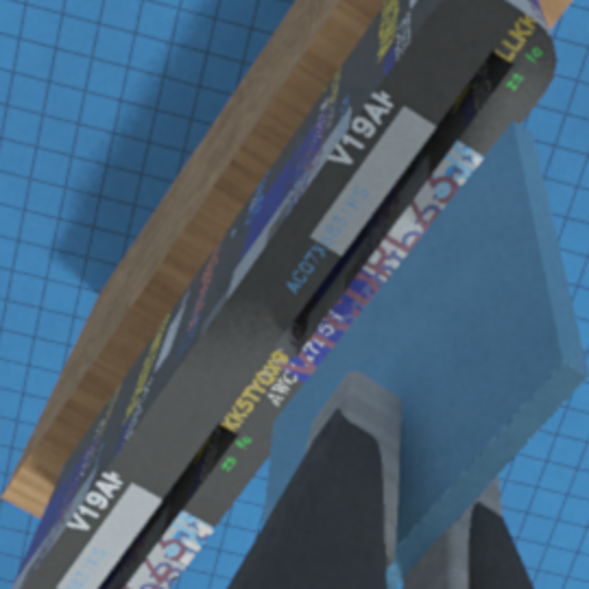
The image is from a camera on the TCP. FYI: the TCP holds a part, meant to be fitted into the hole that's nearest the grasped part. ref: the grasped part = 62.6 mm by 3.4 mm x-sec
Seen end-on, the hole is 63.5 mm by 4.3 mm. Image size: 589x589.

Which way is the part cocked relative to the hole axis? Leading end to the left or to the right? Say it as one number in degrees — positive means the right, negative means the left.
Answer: -1
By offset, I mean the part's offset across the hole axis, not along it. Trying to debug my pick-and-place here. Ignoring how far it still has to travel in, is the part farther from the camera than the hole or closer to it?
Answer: Farther
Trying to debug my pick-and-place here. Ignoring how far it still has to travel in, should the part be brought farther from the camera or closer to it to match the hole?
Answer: Closer
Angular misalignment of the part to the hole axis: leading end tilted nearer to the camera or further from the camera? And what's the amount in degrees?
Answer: 6 degrees nearer
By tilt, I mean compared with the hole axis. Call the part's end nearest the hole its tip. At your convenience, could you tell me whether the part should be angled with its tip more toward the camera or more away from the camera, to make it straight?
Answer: Away
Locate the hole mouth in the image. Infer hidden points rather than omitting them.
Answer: (389, 211)
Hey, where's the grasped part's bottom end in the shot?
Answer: (395, 284)
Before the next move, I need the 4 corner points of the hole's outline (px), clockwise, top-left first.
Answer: (492, 49), (514, 64), (295, 358), (274, 346)
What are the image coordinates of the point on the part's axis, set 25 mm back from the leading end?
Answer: (398, 389)
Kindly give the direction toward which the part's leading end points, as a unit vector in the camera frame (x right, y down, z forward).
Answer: [-0.03, -0.46, 0.89]
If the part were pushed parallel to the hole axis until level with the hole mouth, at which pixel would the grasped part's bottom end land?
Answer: (397, 220)
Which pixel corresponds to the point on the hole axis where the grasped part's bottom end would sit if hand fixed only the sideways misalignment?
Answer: (387, 273)
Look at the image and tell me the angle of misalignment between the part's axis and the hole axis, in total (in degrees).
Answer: 6
